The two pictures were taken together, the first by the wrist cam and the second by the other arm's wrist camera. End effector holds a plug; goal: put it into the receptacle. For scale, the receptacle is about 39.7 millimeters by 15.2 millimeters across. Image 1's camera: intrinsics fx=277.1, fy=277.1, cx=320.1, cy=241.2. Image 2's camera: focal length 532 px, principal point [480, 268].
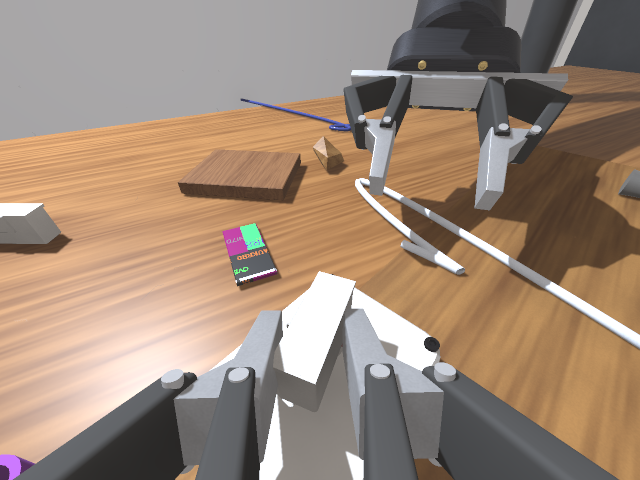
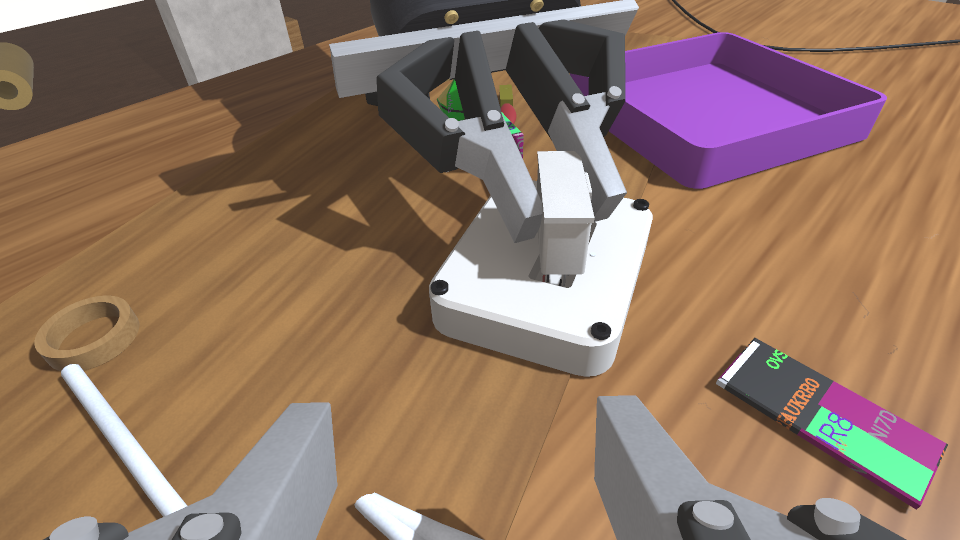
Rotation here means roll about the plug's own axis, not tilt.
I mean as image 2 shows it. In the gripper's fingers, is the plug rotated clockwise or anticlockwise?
Clockwise
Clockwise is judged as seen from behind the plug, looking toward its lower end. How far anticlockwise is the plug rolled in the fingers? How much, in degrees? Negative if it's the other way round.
-23
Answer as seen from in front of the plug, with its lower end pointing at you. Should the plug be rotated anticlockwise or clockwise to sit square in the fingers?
Clockwise
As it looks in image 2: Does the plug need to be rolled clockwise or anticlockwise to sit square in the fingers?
Anticlockwise
